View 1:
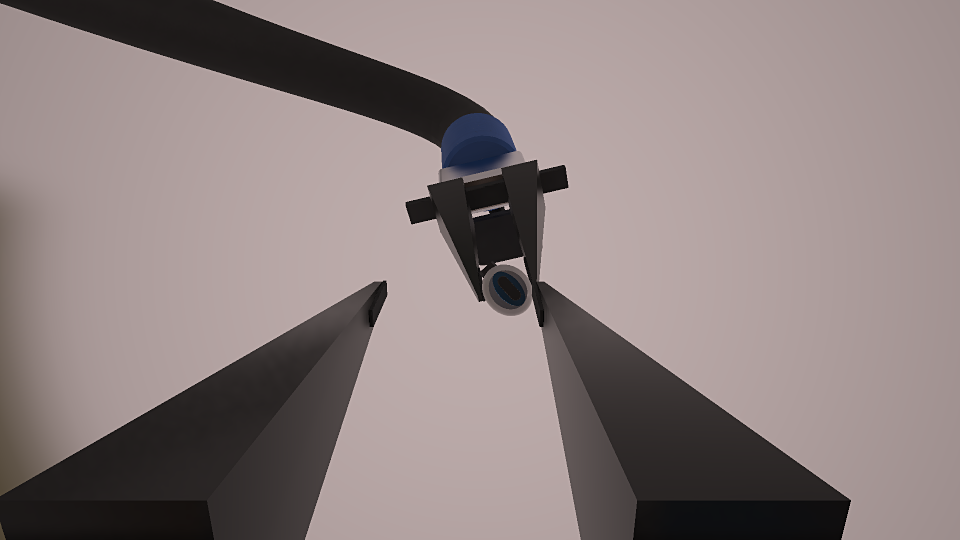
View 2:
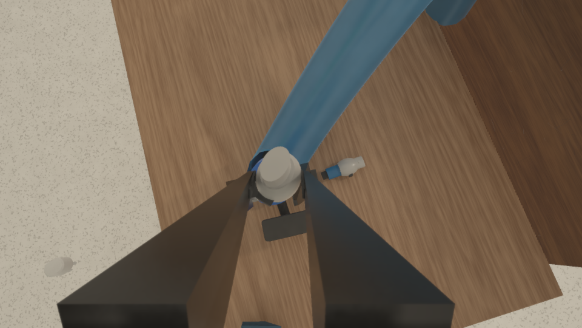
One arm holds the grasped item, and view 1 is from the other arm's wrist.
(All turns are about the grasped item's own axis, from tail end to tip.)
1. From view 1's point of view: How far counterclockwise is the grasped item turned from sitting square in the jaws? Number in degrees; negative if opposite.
30
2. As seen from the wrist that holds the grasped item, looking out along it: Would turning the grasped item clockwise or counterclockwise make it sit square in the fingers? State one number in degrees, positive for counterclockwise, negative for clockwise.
30
